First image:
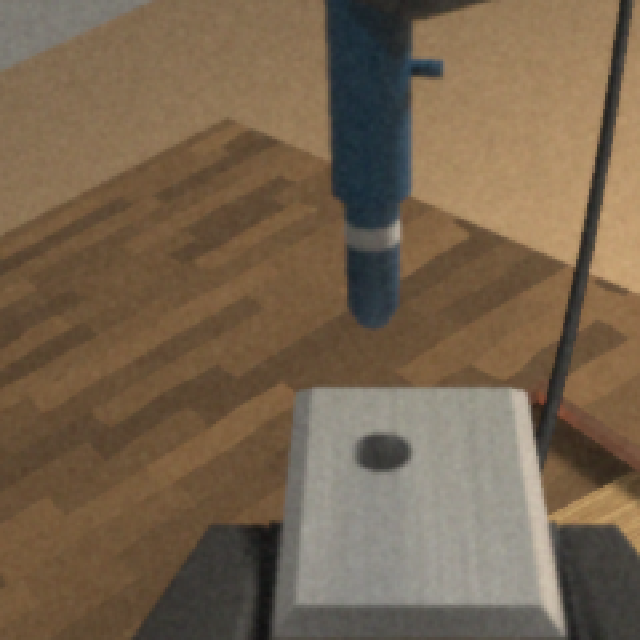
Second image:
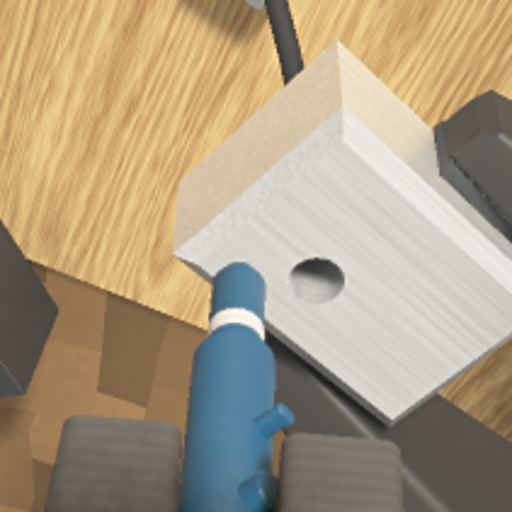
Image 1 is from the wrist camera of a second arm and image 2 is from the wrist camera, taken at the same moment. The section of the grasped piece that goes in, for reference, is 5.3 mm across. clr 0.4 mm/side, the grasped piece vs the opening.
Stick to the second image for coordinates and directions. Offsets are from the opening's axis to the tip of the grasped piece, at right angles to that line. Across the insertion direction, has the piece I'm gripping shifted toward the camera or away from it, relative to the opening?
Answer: It has shifted toward the camera.

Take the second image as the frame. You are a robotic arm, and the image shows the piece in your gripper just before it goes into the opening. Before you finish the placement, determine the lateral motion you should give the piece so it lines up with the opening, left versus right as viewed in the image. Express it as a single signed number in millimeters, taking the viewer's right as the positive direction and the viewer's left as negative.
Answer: +8.0 mm

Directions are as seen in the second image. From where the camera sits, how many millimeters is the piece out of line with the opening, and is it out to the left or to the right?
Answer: 8.0 mm, to the left

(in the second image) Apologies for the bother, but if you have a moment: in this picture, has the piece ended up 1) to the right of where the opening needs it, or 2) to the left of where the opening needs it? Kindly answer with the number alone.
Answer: 2
